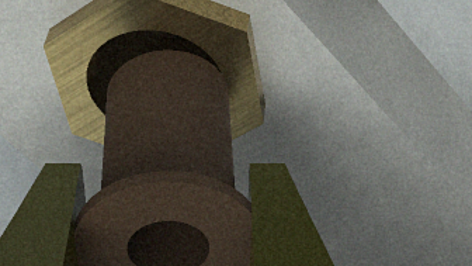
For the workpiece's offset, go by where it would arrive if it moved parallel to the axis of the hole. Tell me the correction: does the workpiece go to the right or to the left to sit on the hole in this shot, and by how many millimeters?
To the left, 2 millimeters

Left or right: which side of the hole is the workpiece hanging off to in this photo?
right

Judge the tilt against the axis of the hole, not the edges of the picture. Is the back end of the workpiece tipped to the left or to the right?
right

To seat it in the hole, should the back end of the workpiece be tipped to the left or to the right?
left
